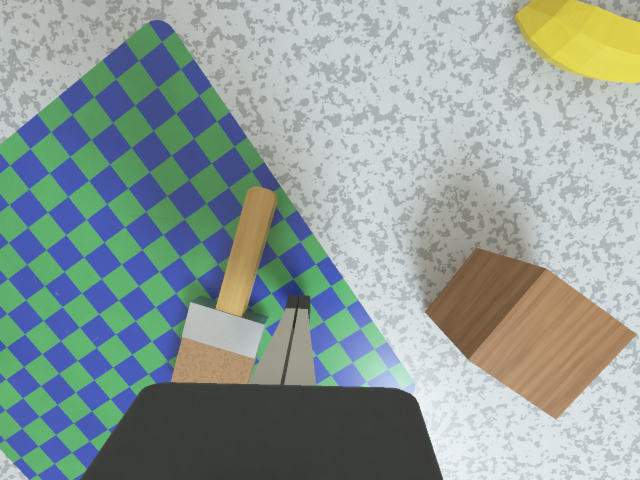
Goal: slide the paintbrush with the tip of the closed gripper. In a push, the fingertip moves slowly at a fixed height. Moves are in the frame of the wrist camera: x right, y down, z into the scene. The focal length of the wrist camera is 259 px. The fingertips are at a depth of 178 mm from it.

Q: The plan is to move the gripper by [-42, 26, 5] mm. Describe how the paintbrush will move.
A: It slides, and turns clockwise by about 15° (seen from above).

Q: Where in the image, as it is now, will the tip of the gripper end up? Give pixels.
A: [240, 338]

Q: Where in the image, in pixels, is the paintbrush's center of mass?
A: [228, 319]

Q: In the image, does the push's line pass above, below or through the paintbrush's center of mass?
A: Below it

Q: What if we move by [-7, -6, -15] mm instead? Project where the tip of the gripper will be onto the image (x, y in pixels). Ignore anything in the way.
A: [286, 299]
